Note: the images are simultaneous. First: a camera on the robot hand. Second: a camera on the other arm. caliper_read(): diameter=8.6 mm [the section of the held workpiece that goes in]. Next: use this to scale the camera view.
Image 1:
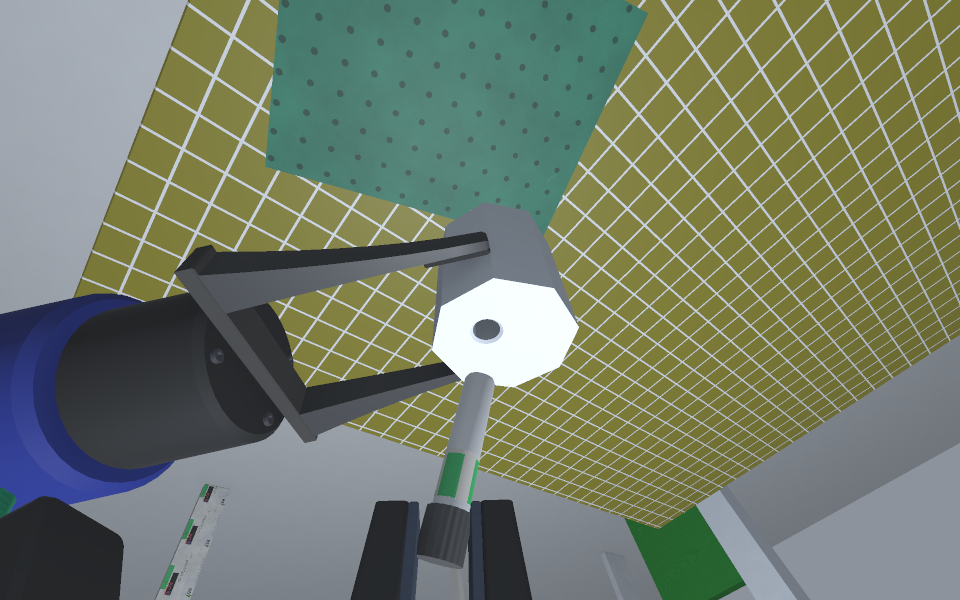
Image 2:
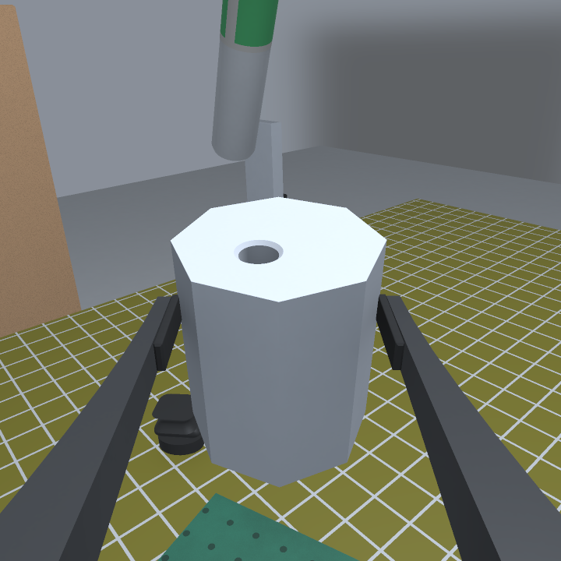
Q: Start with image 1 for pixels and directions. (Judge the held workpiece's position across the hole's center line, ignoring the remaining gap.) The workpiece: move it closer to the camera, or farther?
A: Farther
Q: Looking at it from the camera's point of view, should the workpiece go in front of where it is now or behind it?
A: behind
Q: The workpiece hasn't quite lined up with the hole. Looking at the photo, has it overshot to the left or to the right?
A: It has overshot to the left.
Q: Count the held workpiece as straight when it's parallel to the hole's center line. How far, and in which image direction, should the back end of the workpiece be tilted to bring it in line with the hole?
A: 14.8° to the right
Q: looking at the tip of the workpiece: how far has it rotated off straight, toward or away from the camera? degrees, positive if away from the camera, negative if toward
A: -11.7°
